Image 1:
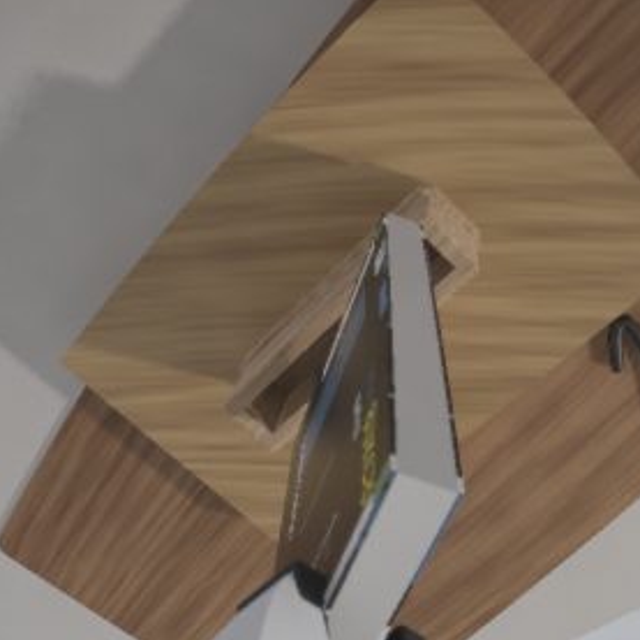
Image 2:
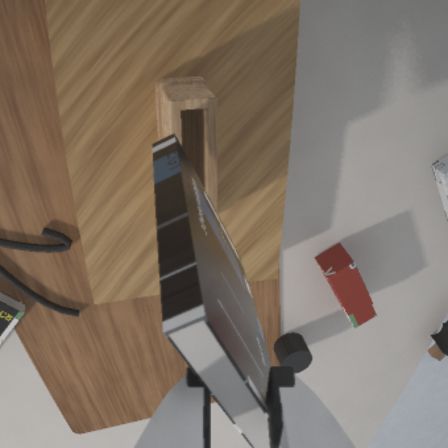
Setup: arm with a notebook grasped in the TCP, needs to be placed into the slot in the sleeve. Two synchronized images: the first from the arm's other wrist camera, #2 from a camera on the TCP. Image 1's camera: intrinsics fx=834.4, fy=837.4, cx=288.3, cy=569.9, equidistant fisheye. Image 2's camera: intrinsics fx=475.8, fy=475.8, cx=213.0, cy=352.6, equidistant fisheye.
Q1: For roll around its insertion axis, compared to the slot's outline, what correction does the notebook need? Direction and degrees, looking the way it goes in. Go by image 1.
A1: Clockwise 24°

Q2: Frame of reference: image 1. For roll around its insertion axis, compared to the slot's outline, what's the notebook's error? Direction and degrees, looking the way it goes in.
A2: Counterclockwise 24°

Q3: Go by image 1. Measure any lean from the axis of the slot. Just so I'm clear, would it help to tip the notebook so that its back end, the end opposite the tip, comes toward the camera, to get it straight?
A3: Yes

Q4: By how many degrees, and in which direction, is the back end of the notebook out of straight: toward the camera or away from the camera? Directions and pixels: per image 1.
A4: 2°, away from the camera

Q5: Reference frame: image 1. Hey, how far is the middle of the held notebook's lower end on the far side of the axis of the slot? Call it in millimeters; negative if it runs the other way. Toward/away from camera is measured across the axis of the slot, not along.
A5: -5.5

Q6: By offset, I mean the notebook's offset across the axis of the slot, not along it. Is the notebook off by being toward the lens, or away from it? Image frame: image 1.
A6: Toward the lens, 5.5 mm.

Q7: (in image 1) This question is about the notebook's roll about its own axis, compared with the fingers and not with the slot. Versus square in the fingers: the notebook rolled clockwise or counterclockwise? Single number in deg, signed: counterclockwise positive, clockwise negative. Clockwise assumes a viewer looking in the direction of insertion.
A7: 24

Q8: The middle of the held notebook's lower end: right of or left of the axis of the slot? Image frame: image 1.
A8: Right

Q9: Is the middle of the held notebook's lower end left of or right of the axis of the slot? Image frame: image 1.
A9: Right
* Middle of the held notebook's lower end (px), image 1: (353, 341)
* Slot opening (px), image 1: (343, 341)
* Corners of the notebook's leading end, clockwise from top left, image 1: (383, 210), (422, 225), (327, 454), (293, 443)
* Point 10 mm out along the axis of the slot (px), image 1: (340, 353)
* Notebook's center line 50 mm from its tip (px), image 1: (348, 426)
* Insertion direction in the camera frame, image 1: [0.17, -0.61, 0.78]
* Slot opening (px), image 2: (195, 184)
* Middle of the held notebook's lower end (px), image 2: (200, 204)
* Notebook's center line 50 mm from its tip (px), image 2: (212, 259)
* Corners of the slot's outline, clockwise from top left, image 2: (180, 110), (207, 108), (208, 249), (186, 252)
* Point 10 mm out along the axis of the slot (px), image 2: (199, 193)
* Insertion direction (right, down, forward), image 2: [-0.22, -0.70, 0.68]
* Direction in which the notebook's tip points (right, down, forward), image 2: [-0.12, -0.72, 0.68]
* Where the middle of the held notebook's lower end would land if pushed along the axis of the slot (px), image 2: (196, 195)
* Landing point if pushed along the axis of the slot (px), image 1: (357, 328)

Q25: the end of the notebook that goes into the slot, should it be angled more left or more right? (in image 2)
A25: left

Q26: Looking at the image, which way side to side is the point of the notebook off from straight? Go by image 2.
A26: Right
